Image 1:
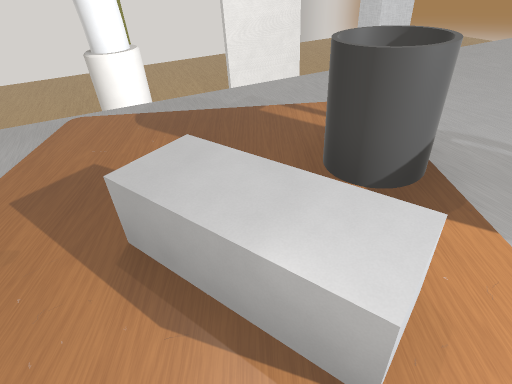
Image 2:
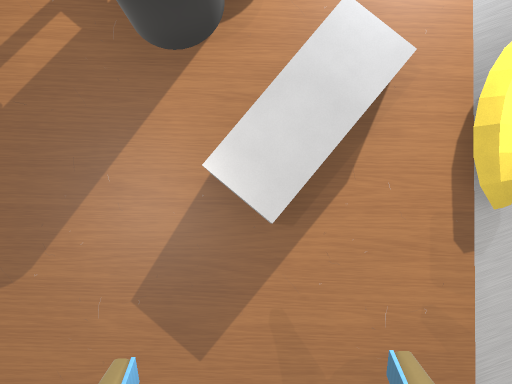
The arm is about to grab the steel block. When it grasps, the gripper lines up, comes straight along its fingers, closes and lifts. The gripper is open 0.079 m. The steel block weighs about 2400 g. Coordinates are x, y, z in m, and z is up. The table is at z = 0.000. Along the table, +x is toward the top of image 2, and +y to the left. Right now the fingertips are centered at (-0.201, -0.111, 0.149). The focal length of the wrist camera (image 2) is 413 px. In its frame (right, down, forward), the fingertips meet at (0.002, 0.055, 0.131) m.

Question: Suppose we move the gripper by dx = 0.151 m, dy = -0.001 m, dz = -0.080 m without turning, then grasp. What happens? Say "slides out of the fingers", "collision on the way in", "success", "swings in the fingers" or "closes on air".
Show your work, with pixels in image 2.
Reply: Open fingertips: (189, 25) and (336, 21)
Their height above the table: 0.068 m
Way in: clear.
Between the pads: nothing. They close 0.026 m short of it.
Answer: closes on air
